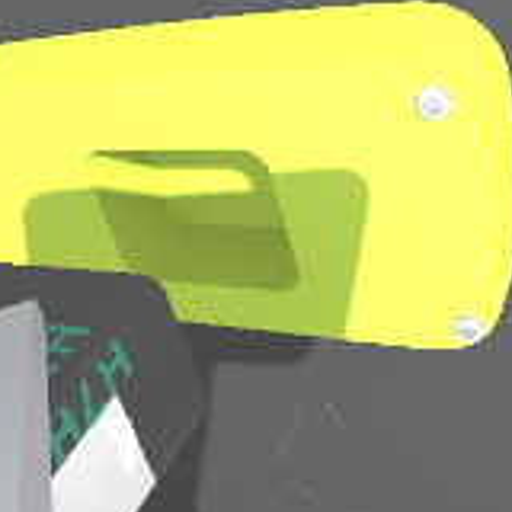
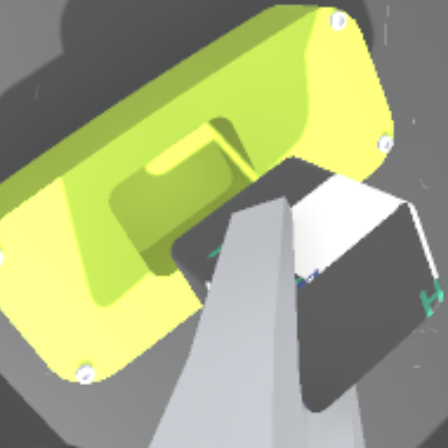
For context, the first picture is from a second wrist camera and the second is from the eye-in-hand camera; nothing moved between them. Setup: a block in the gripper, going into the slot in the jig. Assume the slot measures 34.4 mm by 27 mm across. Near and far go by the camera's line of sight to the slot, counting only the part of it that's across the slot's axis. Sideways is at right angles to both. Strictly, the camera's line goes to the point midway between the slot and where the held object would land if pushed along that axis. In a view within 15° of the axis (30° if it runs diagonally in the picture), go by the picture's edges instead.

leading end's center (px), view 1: (92, 334)
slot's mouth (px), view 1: (189, 220)
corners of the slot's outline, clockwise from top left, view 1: (77, 151), (263, 148), (304, 293), (130, 278)
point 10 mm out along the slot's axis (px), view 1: (160, 257)
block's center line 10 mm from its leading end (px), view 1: (54, 382)
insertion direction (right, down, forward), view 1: [0.55, -0.62, 0.56]
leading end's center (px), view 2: (258, 244)
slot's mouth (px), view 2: (191, 198)
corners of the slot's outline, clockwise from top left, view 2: (101, 195), (225, 109), (270, 200), (159, 284)
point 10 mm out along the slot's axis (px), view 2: (210, 210)
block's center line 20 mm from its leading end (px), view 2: (316, 282)
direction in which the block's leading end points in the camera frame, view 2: [-0.55, -0.26, 0.79]
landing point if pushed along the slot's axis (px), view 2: (193, 202)
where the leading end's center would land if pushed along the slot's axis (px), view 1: (187, 213)
